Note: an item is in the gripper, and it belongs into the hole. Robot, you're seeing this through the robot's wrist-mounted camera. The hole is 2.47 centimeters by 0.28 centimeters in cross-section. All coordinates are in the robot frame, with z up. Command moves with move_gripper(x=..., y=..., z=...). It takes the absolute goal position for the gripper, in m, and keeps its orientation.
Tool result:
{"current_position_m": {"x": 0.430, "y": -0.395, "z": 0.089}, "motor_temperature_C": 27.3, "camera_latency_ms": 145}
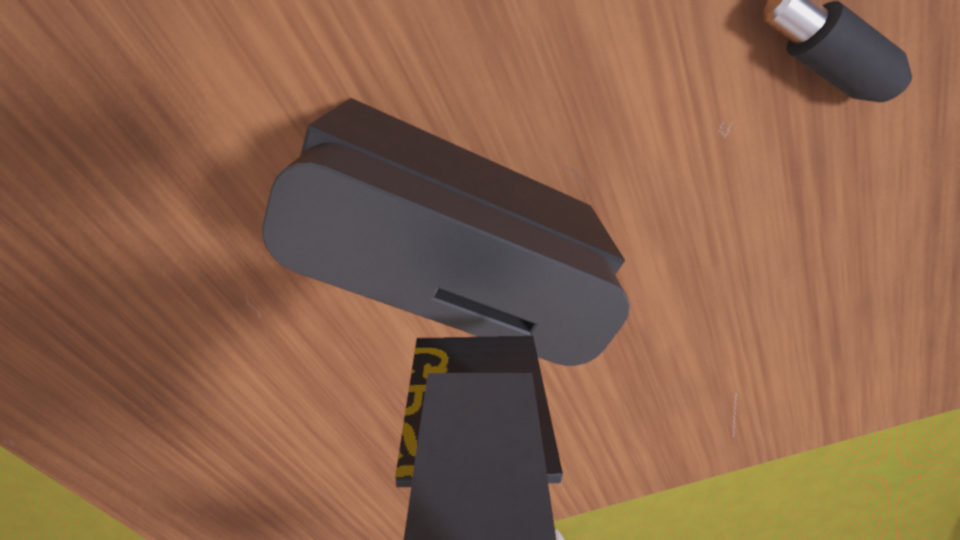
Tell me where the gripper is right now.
{"x": 0.430, "y": -0.395, "z": 0.089}
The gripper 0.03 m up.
move_gripper(x=0.430, y=-0.395, z=0.119)
